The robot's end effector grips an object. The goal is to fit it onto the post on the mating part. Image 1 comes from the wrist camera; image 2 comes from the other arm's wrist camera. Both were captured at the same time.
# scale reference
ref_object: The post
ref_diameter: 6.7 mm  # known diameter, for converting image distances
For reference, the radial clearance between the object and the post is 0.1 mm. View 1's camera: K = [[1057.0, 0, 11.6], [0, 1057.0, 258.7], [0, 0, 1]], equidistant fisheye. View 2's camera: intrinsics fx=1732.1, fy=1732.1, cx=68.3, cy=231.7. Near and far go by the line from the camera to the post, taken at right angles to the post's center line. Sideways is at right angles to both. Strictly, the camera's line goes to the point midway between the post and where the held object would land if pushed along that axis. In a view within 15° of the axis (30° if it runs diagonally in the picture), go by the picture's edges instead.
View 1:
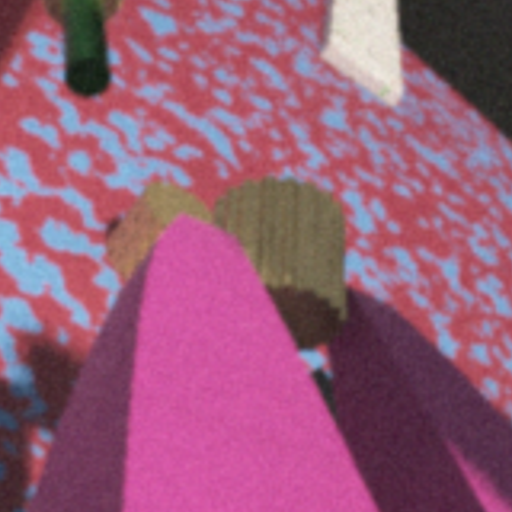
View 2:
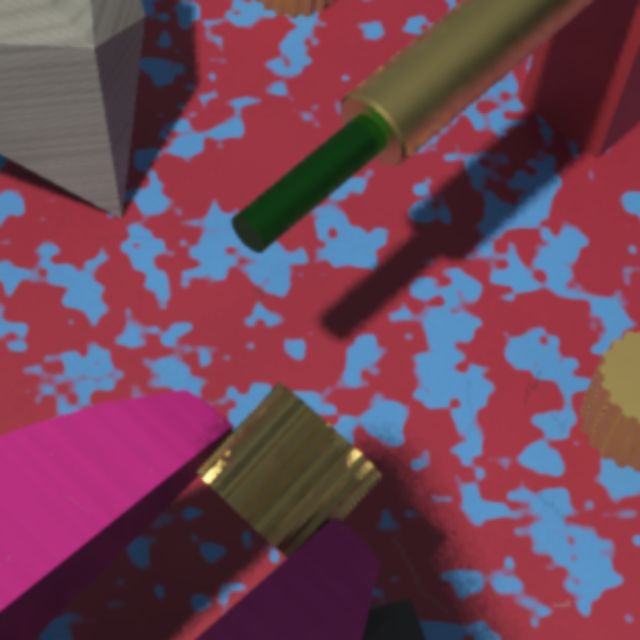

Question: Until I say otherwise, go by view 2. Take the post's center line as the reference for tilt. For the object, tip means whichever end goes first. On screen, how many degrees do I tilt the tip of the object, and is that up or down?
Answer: 6°, down
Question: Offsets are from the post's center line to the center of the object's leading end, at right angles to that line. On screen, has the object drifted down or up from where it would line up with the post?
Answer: Down
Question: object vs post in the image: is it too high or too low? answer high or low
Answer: low
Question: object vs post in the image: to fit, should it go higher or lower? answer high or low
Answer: high
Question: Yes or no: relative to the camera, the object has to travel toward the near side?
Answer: No
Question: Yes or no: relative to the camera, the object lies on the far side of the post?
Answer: No
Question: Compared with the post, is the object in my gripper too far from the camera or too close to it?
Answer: It's too close to the camera.
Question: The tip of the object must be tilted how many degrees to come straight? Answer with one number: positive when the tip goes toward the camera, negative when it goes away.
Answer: -19°
